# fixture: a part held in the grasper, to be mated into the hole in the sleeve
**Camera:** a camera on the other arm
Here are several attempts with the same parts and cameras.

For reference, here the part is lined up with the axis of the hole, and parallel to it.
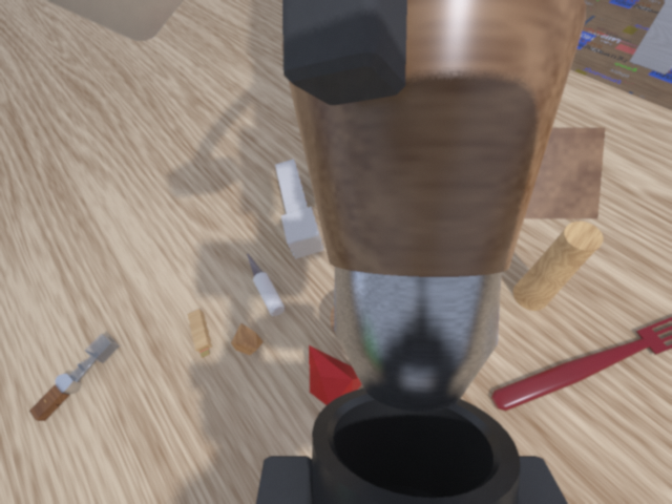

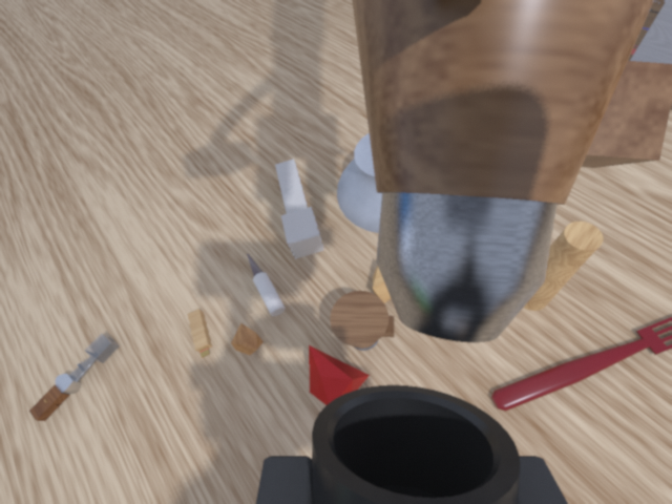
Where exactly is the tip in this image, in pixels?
(447, 323)

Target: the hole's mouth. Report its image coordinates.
(409, 431)

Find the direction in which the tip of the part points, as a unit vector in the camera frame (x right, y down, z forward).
[-0.07, 0.99, 0.15]

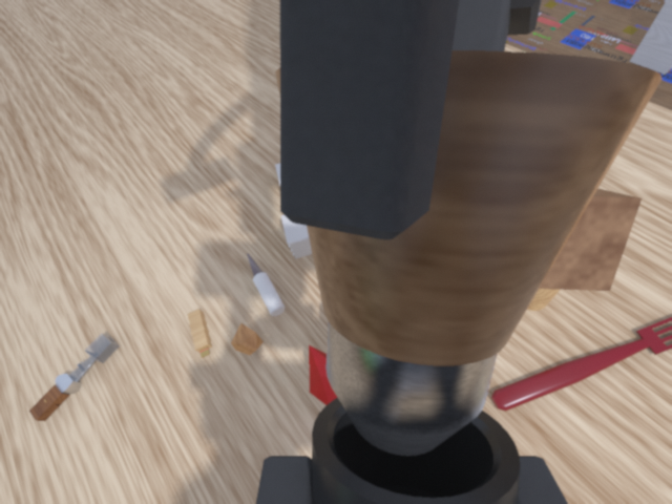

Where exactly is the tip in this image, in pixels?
(397, 414)

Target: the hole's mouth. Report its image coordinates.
(409, 431)

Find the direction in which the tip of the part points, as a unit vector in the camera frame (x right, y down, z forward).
[-0.05, 0.94, 0.34]

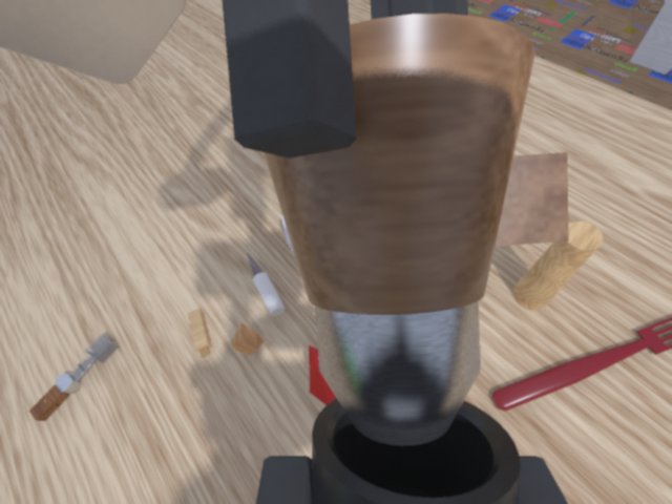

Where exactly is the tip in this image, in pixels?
(399, 415)

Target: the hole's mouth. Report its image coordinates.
(409, 431)

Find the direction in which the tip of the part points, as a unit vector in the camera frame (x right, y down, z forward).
[0.07, 0.99, 0.08]

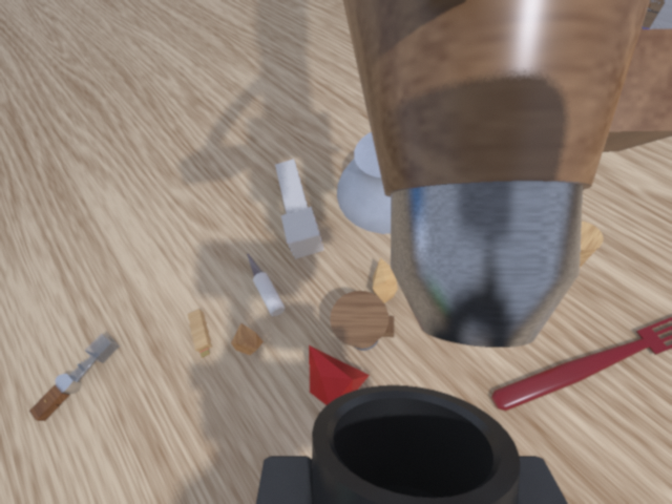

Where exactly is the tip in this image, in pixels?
(474, 329)

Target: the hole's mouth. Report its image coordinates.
(409, 431)

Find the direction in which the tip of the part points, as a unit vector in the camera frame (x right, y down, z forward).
[0.00, 1.00, 0.07]

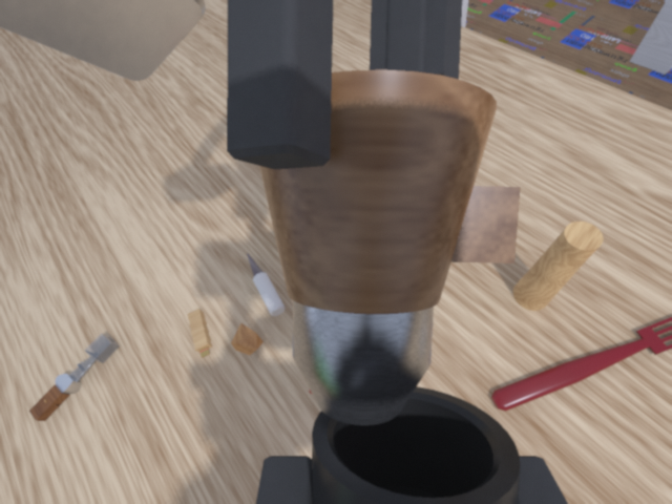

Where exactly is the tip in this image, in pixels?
(359, 400)

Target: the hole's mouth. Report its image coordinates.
(409, 431)

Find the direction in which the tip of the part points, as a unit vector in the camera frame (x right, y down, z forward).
[-0.02, 0.99, 0.11]

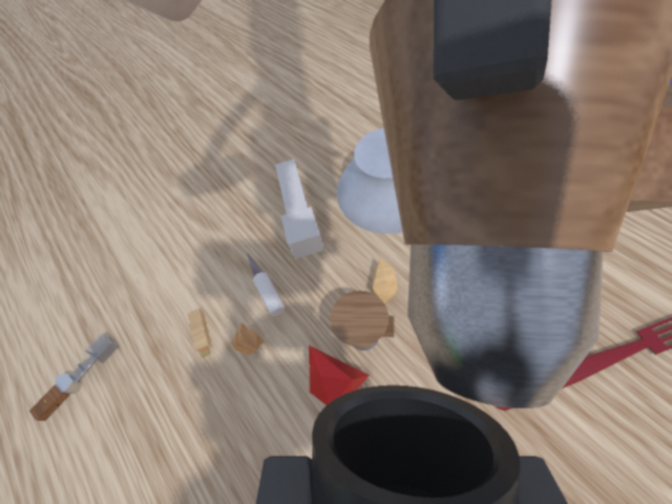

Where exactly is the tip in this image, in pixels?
(490, 384)

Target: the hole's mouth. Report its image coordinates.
(409, 431)

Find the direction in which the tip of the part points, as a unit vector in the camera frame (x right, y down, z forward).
[-0.04, 1.00, 0.02]
